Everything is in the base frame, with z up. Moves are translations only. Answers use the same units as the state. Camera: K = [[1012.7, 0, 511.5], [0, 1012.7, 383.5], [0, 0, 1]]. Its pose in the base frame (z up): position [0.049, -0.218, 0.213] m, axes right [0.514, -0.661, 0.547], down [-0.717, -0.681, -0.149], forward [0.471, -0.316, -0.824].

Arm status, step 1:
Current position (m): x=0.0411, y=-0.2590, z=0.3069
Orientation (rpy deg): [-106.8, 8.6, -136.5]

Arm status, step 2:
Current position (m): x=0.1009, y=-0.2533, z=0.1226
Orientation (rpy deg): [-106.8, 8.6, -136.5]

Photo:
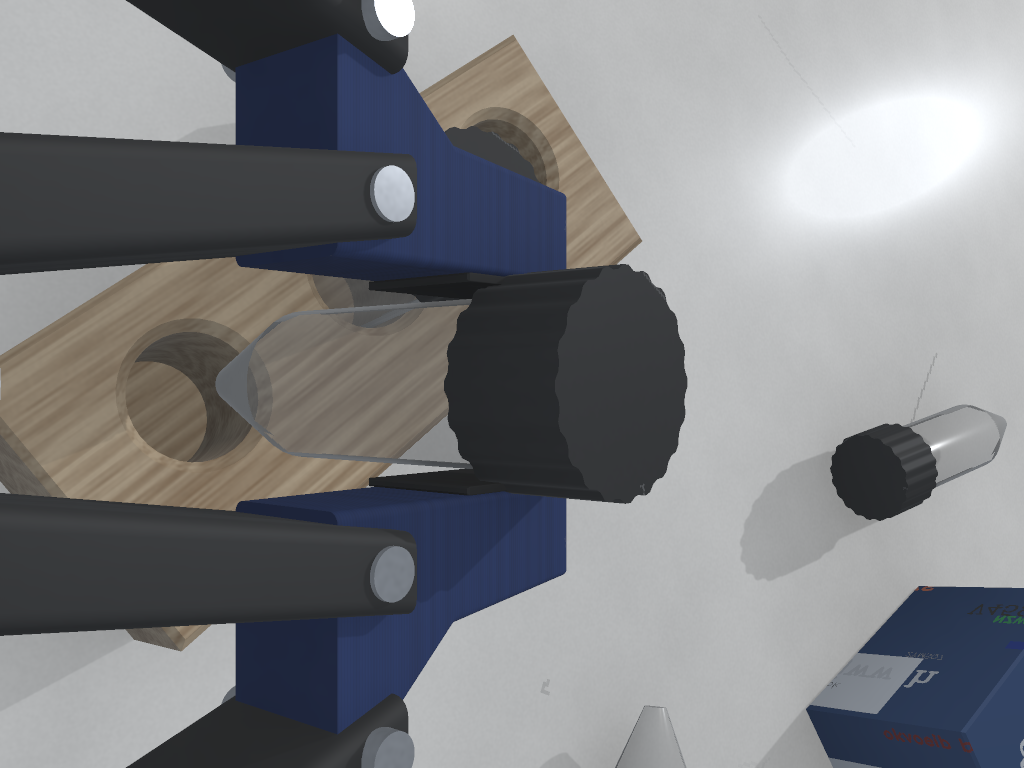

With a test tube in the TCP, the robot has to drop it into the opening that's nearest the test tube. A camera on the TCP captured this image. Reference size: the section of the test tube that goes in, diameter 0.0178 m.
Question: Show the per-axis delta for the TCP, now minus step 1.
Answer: x=0.0598, y=0.0057, z=-0.1843
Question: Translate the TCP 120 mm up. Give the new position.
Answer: x=0.1009, y=-0.2533, z=0.2426
